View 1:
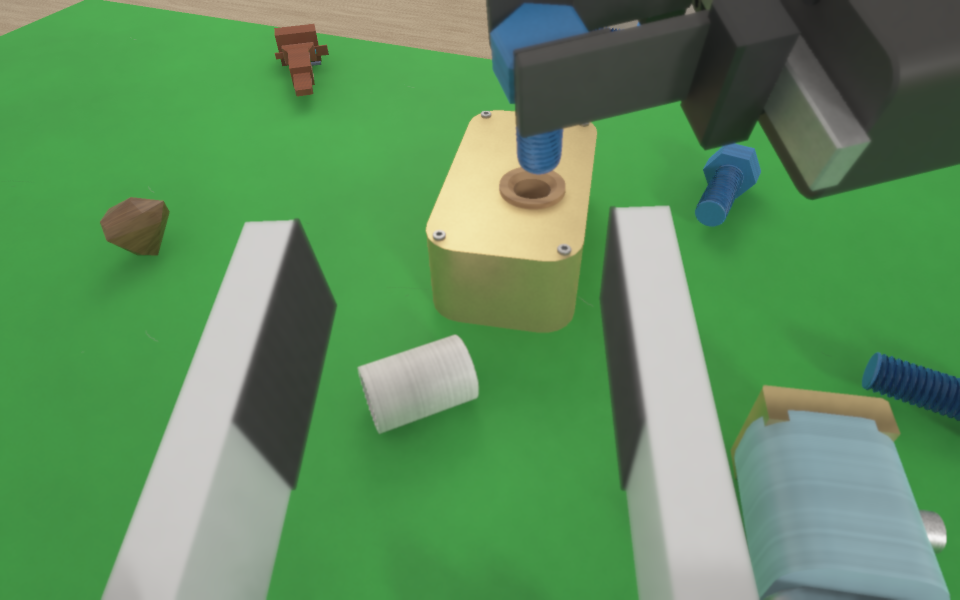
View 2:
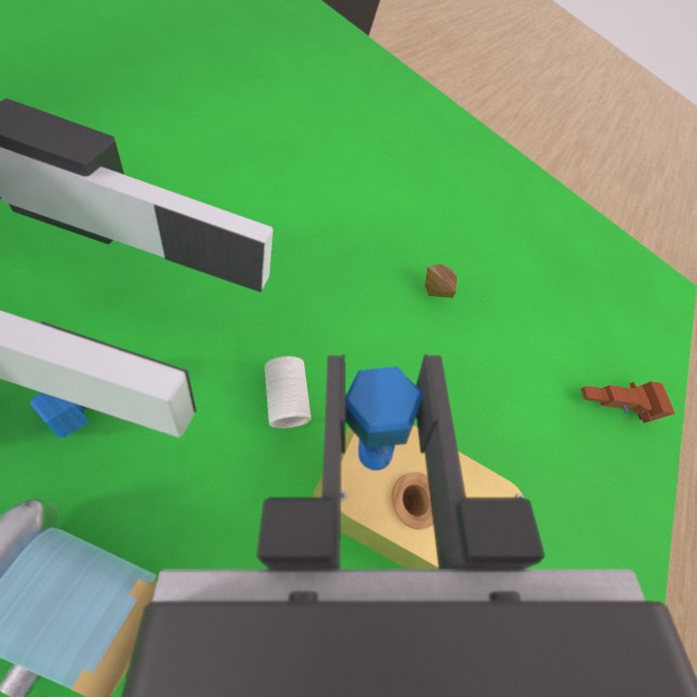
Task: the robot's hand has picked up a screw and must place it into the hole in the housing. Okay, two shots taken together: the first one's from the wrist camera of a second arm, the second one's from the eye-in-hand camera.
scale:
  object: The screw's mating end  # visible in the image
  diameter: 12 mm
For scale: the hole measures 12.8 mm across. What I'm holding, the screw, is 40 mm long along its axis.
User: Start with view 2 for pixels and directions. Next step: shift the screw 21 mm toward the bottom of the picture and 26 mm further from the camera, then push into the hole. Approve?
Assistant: Not yet. Tilt the screw's rear end 14.3 degrees toward the bottom of the picture and 14.2 degrees further from the camera, pivoting on its tip. Then make that move, and push it straight in.
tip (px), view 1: (539, 157)
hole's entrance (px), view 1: (532, 184)
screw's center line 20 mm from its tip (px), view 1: (540, 103)
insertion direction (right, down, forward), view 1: [0.02, 0.71, 0.71]
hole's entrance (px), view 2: (418, 499)
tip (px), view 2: (375, 454)
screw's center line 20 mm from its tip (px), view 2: (378, 429)
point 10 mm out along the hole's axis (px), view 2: (430, 496)
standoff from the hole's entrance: 31 mm
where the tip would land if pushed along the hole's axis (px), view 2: (346, 471)
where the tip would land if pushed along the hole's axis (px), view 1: (533, 247)
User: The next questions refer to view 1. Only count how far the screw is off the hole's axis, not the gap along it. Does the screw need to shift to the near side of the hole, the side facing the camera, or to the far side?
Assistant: far
